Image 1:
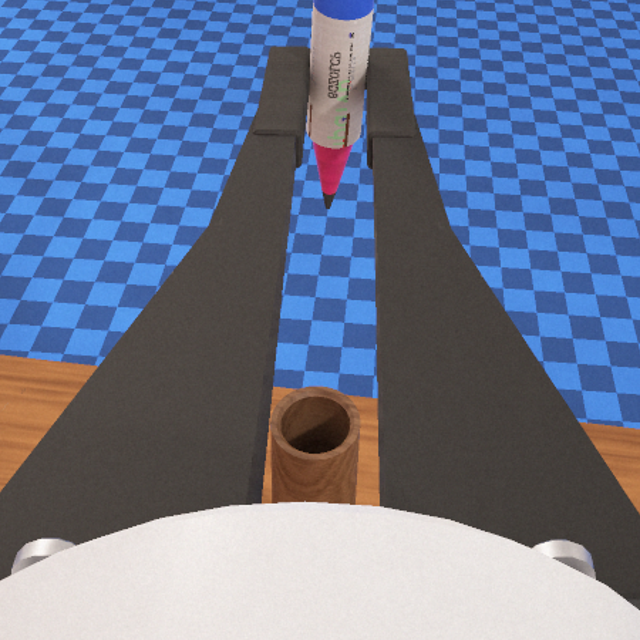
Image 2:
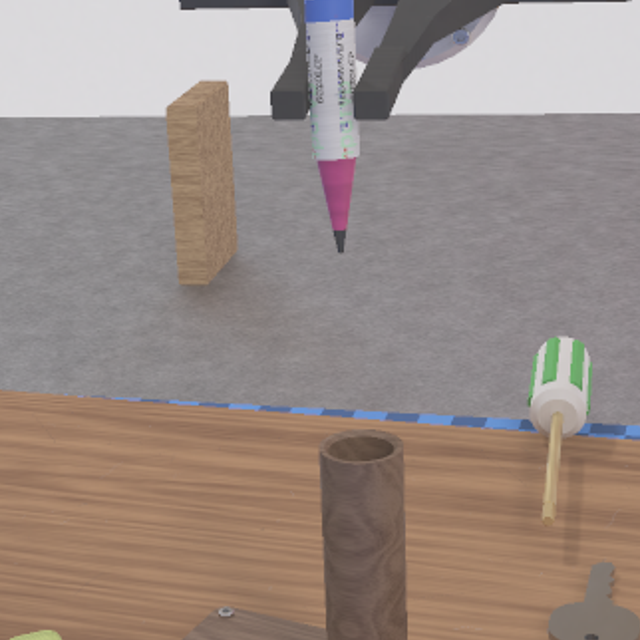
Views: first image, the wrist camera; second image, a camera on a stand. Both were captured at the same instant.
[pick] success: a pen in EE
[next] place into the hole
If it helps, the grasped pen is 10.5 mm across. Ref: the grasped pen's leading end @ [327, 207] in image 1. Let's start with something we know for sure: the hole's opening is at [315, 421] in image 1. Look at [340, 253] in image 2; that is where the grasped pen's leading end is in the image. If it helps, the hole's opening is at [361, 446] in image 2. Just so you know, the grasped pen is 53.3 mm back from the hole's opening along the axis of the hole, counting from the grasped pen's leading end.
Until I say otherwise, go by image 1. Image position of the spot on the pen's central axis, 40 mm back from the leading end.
[339, 55]
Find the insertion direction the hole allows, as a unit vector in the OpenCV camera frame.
[-0.05, 0.84, 0.54]
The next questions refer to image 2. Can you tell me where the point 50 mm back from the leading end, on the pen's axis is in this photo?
[330, 26]
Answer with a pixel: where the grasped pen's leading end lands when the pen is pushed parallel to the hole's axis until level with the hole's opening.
[348, 466]
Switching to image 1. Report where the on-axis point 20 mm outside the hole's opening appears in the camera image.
[316, 361]
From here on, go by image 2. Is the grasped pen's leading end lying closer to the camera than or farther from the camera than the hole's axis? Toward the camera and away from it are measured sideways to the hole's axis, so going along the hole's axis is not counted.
closer
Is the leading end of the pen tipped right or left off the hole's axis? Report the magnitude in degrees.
right, 1 degree
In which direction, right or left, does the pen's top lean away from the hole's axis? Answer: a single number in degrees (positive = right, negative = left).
-1
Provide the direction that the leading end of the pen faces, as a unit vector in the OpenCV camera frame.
[0.08, 0.96, 0.27]
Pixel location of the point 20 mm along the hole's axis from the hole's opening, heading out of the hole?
[358, 370]
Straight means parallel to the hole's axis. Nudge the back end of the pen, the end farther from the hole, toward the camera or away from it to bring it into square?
Toward the camera
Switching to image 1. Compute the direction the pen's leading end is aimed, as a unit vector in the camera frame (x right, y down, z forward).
[-0.09, 0.76, 0.65]
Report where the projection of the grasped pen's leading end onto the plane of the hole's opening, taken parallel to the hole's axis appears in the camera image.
[323, 380]
